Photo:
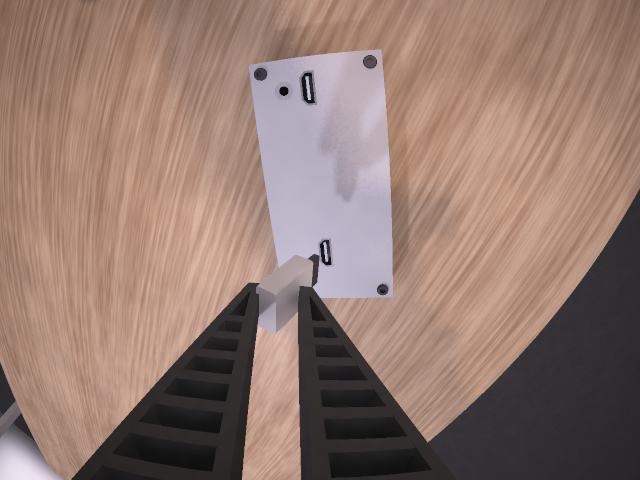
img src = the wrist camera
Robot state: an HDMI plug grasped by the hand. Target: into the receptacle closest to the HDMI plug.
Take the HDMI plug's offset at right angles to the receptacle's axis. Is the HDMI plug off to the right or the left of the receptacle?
It's off to the left.

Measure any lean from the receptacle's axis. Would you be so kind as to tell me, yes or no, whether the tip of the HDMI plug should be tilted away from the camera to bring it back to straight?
Yes

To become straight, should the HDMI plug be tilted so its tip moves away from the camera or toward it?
It should be tilted so its tip moves away from the camera.

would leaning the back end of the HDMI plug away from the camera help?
no

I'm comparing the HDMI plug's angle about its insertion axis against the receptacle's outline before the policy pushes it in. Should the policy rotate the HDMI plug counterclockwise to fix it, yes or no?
Yes.

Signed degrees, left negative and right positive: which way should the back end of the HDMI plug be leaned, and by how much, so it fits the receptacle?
+19°

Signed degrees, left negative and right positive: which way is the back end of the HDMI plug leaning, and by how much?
-19°

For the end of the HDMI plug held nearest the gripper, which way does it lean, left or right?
left

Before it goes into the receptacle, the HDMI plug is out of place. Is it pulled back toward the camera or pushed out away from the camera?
Pulled back
